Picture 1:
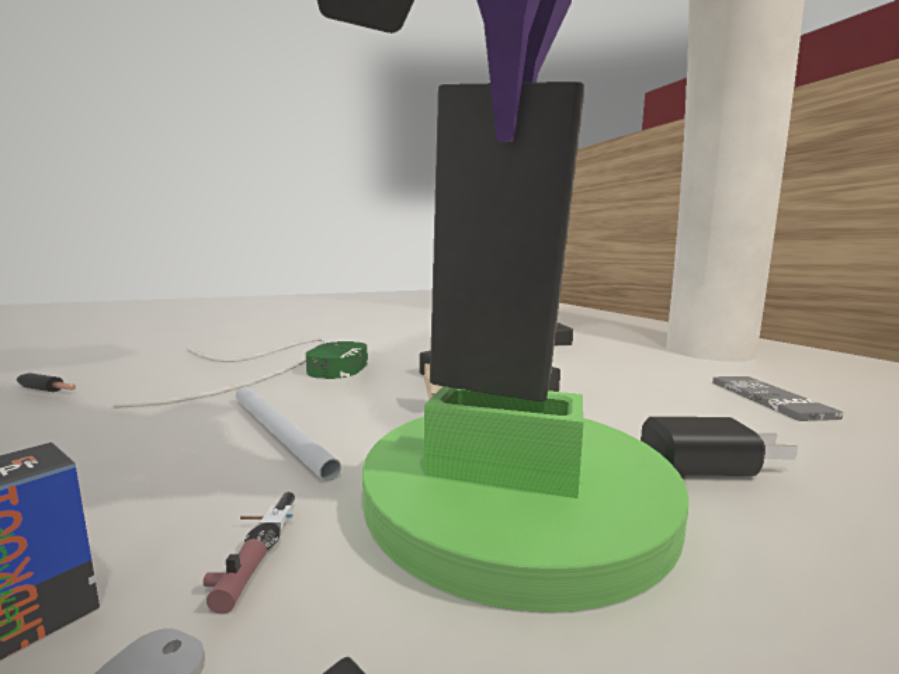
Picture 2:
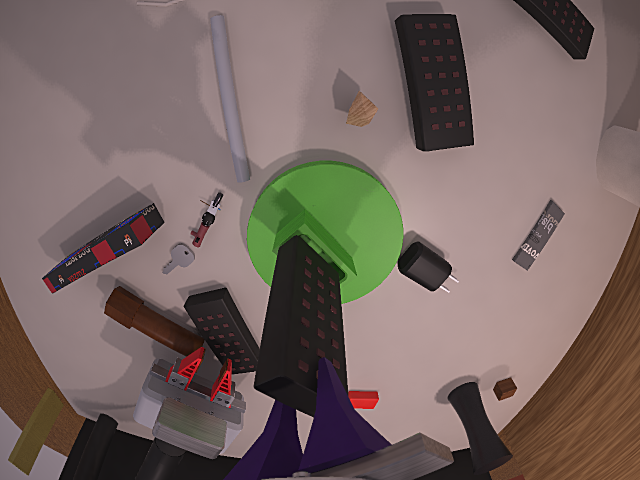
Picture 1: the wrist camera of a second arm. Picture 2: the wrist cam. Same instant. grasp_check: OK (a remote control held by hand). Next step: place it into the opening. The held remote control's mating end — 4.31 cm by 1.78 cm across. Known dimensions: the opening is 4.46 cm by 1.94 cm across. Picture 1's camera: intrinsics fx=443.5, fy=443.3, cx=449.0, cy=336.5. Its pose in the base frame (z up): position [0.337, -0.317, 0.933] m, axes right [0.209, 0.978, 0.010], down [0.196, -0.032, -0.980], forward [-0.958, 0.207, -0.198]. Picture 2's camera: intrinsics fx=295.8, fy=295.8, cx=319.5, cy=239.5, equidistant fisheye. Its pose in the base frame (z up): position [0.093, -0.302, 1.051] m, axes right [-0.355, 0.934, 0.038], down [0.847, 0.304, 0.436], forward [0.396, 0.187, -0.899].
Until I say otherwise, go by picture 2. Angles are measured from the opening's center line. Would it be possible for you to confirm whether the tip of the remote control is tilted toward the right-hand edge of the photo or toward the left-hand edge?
It is tilted toward the right-hand edge.
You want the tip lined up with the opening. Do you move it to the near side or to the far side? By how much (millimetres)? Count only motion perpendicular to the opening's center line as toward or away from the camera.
far side, 5.0 mm
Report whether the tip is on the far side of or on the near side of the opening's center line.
near side
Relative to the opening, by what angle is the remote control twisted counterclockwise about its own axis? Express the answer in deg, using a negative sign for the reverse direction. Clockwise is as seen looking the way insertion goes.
-0.6
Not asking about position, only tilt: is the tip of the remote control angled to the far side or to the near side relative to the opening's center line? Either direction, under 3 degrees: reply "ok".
near side
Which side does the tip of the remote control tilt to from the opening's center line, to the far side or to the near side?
near side
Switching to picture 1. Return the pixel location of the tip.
(489, 384)
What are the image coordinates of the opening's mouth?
(506, 399)
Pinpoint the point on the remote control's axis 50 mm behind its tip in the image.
(499, 249)
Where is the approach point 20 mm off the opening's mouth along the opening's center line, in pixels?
(508, 346)
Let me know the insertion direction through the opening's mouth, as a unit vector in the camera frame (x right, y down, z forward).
[-0.01, 0.98, 0.20]
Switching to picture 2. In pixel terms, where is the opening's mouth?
(316, 264)
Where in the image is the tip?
(309, 262)
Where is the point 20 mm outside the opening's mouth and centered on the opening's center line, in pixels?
(316, 280)
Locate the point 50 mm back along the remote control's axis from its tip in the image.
(307, 318)
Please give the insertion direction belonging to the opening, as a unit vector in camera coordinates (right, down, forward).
[-0.04, -0.44, 0.90]
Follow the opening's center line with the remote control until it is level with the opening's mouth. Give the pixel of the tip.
(309, 258)
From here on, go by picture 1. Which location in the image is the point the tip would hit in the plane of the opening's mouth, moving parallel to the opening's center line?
(489, 397)
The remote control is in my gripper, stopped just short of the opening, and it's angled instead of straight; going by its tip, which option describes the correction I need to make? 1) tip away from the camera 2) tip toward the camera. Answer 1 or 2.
2
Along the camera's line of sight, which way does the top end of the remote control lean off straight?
Toward the camera
